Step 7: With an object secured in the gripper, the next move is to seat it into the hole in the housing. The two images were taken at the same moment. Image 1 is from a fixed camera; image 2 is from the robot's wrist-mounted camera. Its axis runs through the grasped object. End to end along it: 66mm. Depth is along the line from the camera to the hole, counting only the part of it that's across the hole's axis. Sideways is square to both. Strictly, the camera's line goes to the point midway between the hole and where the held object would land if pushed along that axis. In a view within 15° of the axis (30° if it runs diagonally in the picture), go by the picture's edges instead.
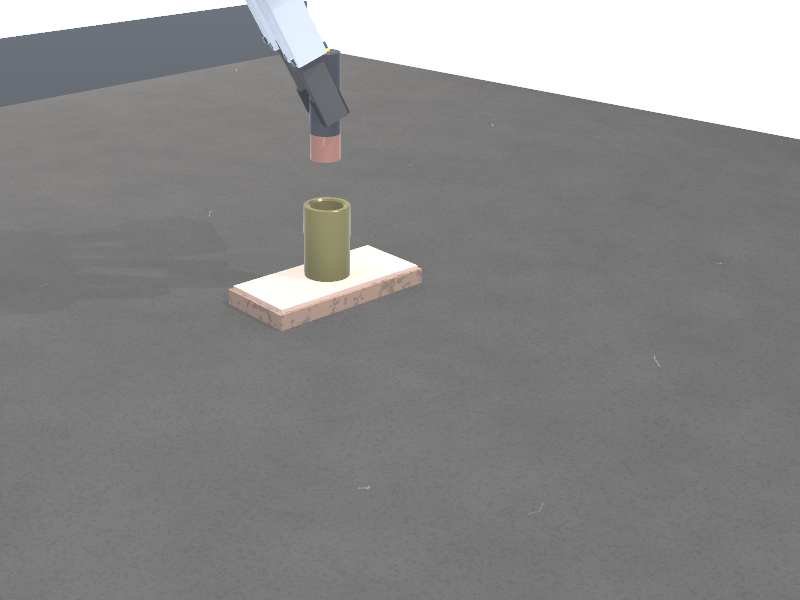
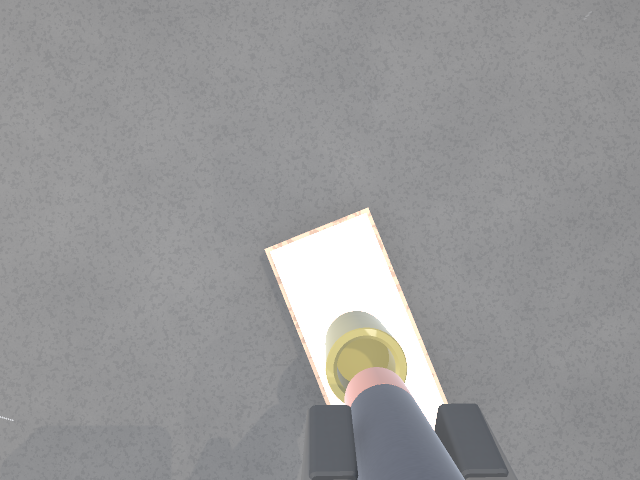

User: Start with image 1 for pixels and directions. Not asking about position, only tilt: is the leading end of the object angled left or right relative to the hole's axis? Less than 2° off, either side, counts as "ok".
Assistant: ok

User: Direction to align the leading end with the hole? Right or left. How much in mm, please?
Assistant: 0.9 mm right

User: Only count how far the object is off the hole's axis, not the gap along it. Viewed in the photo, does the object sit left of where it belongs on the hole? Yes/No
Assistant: Yes

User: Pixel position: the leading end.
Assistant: [325, 159]

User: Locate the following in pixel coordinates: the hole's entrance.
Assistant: [326, 204]

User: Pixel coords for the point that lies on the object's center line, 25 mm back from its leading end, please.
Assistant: [325, 118]

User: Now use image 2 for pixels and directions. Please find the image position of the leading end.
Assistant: [376, 398]

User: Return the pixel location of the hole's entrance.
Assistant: [366, 368]

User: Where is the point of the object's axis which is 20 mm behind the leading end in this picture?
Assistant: [386, 427]

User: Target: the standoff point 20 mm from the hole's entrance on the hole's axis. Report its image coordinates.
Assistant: [373, 386]

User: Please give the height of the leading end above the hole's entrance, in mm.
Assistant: 28.8

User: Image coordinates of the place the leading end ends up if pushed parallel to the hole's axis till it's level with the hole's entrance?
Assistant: [366, 371]

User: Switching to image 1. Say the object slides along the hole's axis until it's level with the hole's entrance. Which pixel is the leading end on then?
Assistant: [325, 204]
